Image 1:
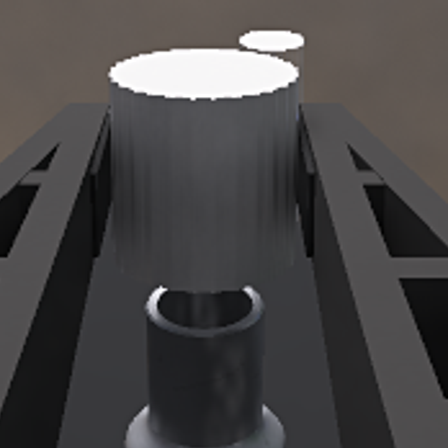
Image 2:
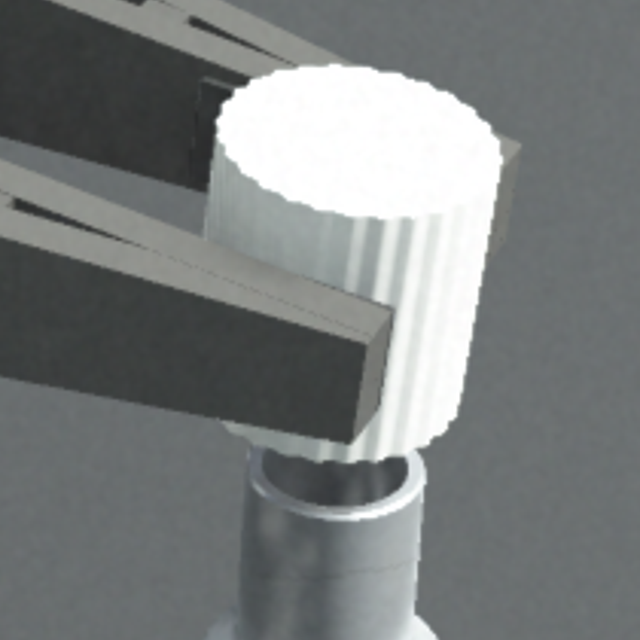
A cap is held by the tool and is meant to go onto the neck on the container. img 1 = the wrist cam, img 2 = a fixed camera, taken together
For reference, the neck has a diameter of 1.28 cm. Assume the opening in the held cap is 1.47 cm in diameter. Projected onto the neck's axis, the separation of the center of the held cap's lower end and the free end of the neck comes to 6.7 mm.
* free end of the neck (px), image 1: x=204, y=303
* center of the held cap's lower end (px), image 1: x=204, y=253
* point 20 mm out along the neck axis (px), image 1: x=203, y=132
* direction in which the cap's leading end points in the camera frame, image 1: [0.00, 0.97, 0.23]
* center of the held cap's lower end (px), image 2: x=322, y=381
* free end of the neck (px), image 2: x=335, y=465
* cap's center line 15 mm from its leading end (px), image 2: x=350, y=201
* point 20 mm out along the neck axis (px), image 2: x=351, y=222
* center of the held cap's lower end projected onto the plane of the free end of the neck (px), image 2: x=317, y=460
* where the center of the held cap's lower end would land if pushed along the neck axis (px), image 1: x=204, y=309

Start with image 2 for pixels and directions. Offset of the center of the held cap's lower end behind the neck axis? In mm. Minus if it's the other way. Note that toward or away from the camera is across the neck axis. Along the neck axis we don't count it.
0.4

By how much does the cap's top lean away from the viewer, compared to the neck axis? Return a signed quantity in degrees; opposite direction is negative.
-1.7

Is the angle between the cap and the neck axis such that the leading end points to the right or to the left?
left

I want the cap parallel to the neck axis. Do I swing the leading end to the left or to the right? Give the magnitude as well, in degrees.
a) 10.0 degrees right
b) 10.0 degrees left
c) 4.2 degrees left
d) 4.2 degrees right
d

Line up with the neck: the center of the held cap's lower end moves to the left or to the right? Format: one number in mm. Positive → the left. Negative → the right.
-1.3

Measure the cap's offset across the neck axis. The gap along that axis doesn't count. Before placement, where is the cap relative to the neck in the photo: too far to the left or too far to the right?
It's too far to the left.
